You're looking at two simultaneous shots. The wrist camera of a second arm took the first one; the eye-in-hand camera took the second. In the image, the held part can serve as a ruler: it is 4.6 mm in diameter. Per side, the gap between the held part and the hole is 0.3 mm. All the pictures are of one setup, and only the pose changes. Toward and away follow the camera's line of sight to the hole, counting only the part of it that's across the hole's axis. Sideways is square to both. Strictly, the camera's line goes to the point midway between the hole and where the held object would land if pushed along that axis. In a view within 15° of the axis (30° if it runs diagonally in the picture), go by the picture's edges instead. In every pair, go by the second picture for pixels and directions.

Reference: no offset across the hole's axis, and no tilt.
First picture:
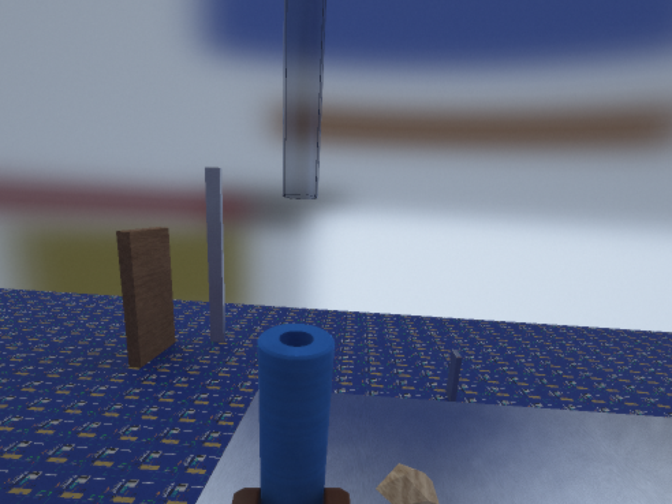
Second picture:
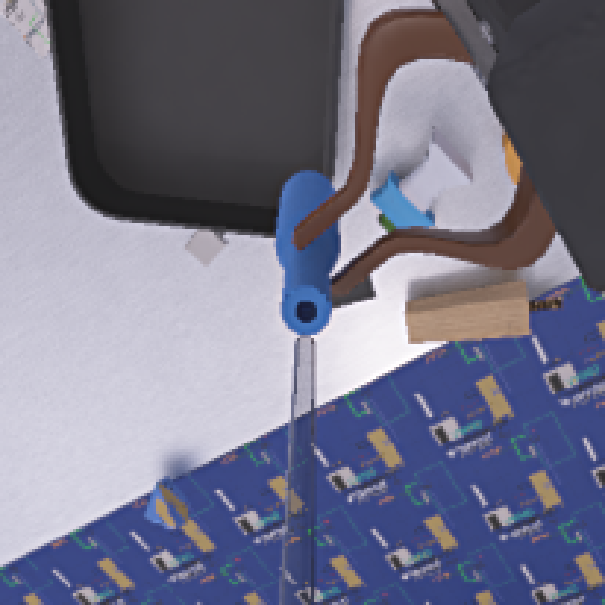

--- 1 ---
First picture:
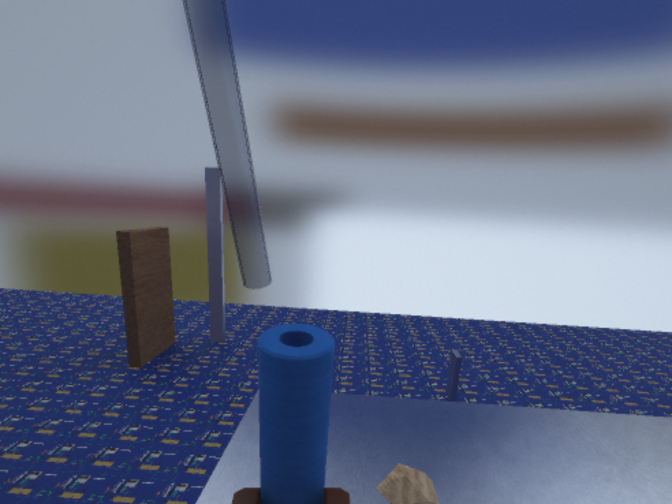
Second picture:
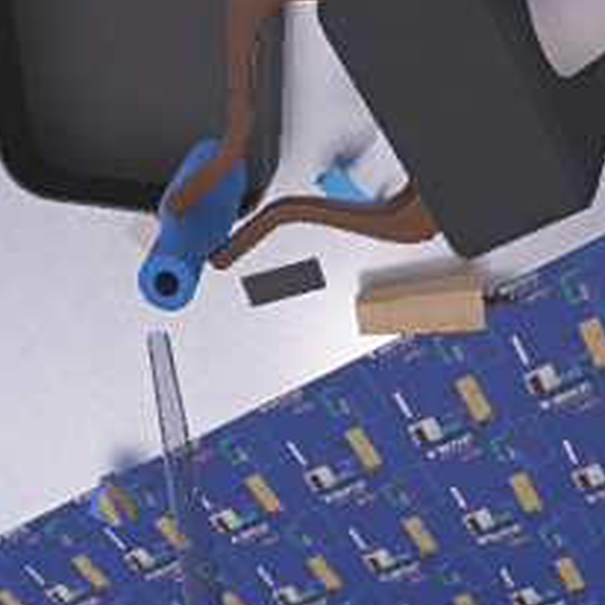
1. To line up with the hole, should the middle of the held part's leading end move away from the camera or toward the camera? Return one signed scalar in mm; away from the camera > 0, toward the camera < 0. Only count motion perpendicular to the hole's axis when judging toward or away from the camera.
-9.4

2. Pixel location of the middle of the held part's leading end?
(158, 340)

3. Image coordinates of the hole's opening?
(166, 283)

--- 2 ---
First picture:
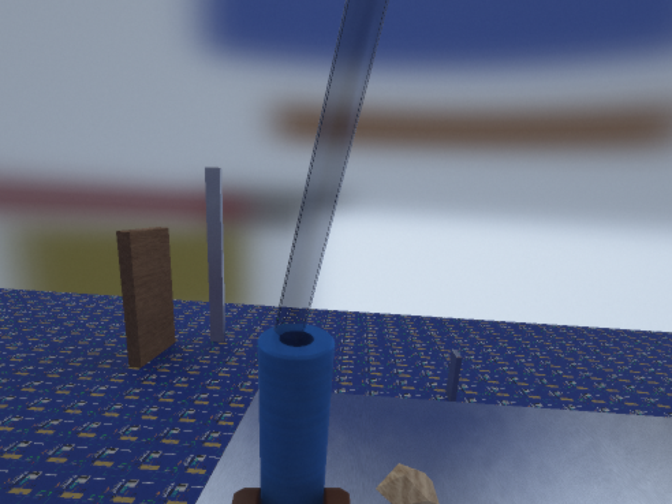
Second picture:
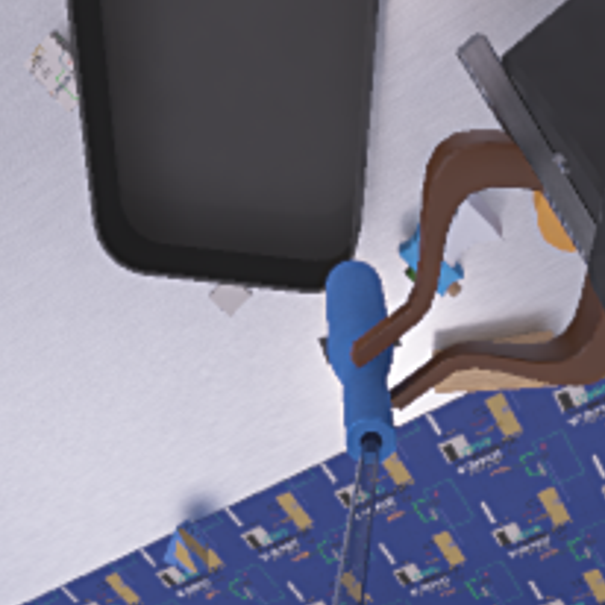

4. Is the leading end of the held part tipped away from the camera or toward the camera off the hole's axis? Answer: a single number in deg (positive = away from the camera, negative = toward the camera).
10

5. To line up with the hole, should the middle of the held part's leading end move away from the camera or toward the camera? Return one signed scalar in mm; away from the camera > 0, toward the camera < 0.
-1.6

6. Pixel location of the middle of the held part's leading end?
(370, 450)

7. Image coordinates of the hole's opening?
(371, 442)

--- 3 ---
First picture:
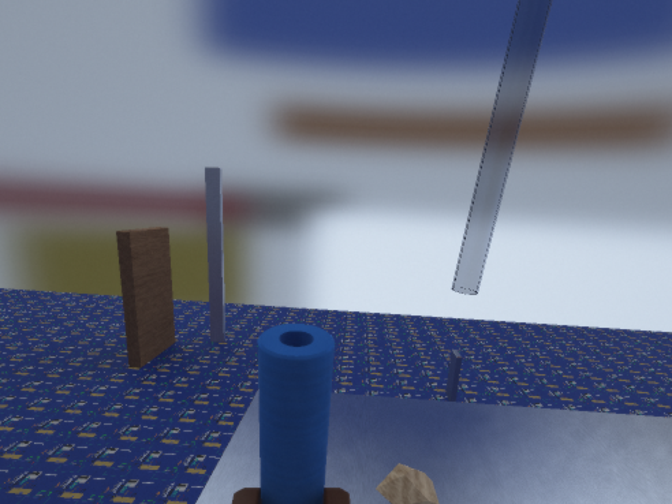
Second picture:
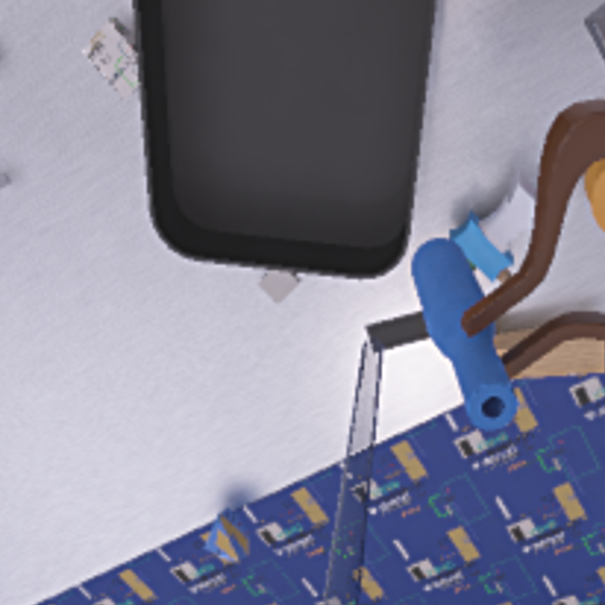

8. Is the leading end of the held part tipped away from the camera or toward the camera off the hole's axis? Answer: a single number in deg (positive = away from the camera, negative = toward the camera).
2

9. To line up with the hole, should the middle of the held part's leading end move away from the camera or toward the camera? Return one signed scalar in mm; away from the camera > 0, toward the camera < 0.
23.1

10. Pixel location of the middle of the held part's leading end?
(373, 348)

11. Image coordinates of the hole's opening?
(493, 407)
